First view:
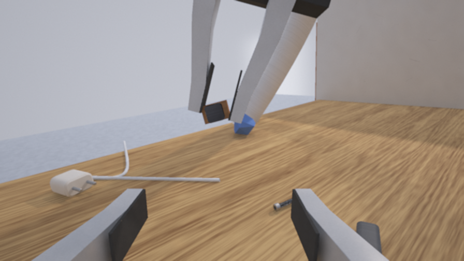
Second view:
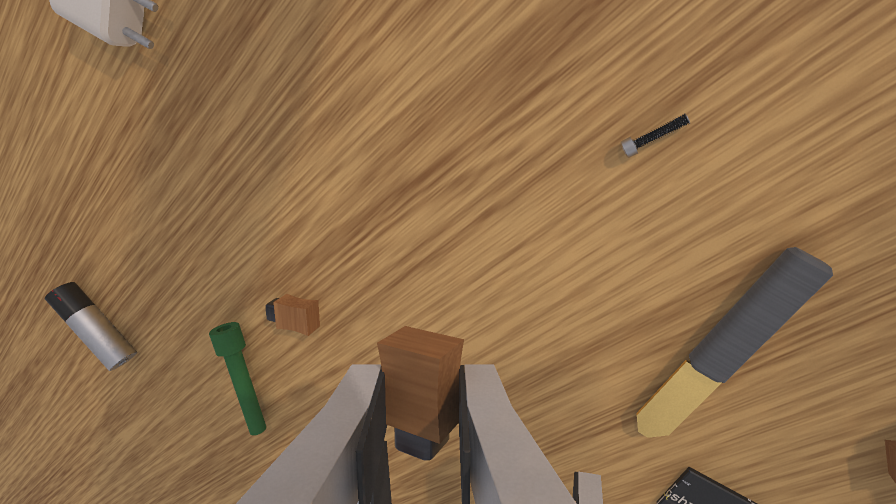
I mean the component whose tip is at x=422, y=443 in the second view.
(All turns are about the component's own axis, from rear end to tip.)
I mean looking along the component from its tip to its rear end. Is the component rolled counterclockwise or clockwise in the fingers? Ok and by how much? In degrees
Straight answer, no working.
counterclockwise, 29.2°

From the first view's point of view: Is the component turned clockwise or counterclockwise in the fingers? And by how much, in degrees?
counterclockwise, 29.2°

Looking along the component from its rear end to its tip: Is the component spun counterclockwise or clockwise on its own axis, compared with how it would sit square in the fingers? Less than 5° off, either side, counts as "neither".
clockwise

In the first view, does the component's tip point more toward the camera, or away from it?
toward
